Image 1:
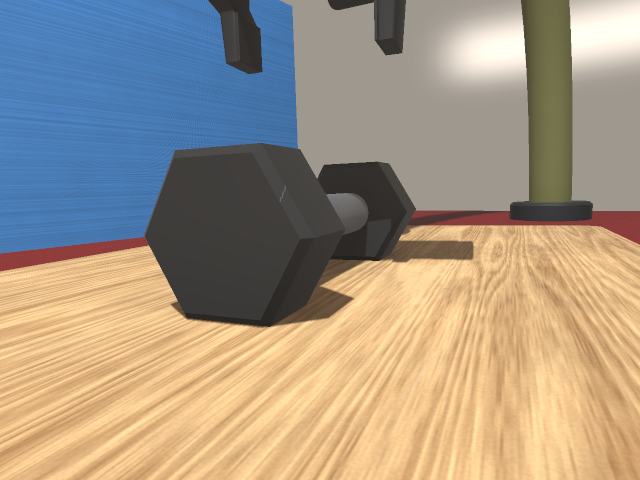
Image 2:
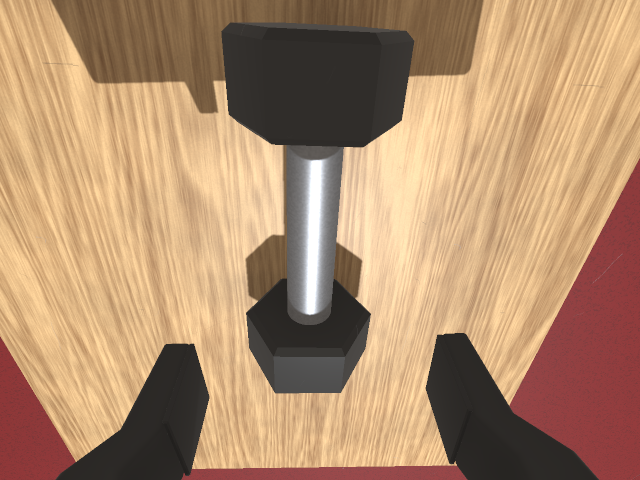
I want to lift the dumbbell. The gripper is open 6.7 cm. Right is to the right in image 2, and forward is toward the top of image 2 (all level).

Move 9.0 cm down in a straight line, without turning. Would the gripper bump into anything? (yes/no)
no
